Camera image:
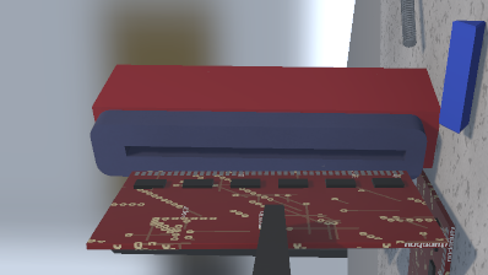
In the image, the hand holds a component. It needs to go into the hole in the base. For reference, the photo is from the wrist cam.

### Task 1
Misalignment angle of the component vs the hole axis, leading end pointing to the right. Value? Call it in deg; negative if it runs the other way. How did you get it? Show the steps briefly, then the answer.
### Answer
Leading end at (269, 173)
20 mm back along its center line: (269, 196)
If it were straight, that would be at (266, 211)
The difference has a component of 1.4 px to the right
At about 3.49 px/mm, that's 1.4 / 3.49 = 0.4 mm
Its tail end leans asin(0.4 / 20) = 1° that way, so its leading end points to the left
So: -1

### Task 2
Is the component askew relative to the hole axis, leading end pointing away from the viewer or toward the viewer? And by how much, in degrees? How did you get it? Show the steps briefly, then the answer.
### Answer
Leading end at (269, 173)
20 mm back along its center line: (269, 196)
If it were straight, that would be at (266, 211)
The difference has a component of 13.8 px toward the viewer
At about 2.82 px/mm, that's 13.8 / 2.82 = 4.9 mm
Its tail end leans asin(4.9 / 20) = 14° that way, so its leading end points away from the viewer
So: 14 deg away

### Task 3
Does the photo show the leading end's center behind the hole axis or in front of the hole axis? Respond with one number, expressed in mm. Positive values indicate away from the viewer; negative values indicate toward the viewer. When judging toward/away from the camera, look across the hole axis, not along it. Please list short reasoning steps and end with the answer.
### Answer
Leading end at (269, 173), hole at (264, 153)
Gap along the axis ≈ 4.0 mm
Pushed straight in, it lands at (270, 166)
Its miss has a component of 12.5 px away from the viewer
Scale that way ≈ 2.69 px/mm
Offset = 12.5 / 2.69 = 4.6 mm
So: 4.6

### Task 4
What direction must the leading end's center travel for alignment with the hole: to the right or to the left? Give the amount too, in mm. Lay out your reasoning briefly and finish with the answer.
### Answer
Leading end at (269, 173), hole at (264, 153)
Gap along the axis ≈ 4.0 mm
Pushed straight in, it lands at (270, 166)
Its miss has a component of 6.6 px to the right
Scale that way ≈ 3.16 px/mm
Offset = 6.6 / 3.16 = 2.1 mm
So: 2.1 mm left
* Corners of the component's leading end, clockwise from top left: (138, 171), (399, 170), (399, 175), (139, 176)
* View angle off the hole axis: 32 deg
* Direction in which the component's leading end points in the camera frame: [-0.02, -0.41, 0.91]
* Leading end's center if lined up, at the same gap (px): (264, 160)
